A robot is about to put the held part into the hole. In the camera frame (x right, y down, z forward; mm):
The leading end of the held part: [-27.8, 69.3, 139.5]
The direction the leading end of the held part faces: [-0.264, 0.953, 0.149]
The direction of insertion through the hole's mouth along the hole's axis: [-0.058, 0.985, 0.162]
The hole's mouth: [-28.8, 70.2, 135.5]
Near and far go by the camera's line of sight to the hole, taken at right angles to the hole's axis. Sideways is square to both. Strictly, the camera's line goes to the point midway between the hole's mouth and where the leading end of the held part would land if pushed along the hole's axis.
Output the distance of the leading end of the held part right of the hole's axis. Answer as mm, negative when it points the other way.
1.8
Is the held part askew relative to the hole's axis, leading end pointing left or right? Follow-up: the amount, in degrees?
Left, 11.9 degrees
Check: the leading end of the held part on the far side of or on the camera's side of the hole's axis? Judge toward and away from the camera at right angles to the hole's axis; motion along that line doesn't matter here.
Far side
